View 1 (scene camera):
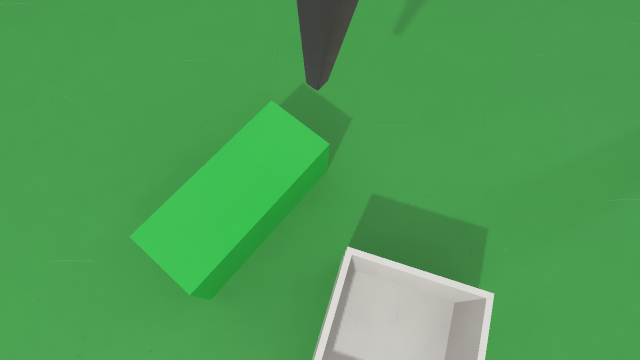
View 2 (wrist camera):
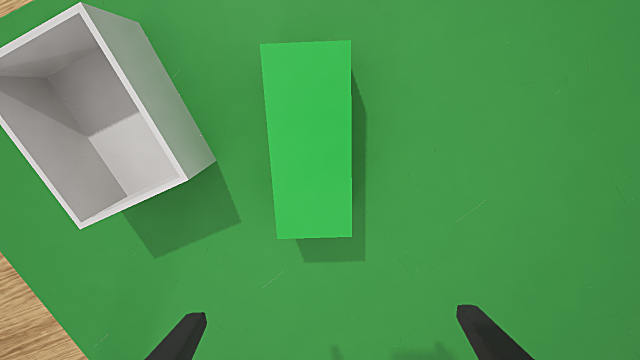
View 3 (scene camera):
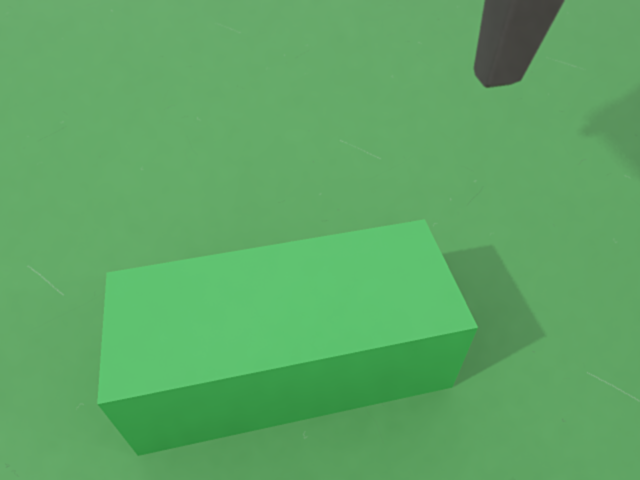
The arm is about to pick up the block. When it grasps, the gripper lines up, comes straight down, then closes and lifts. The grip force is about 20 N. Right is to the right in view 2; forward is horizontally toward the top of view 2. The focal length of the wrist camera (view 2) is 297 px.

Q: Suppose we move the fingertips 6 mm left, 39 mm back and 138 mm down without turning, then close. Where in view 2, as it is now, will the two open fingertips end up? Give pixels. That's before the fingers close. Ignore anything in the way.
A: [264, 234] and [371, 231]

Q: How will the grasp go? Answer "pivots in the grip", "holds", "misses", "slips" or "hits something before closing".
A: misses

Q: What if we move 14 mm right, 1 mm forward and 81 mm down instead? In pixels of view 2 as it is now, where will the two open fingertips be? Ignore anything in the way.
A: [276, 219] and [421, 214]

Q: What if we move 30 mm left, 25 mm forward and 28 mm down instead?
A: [154, 221] and [365, 213]
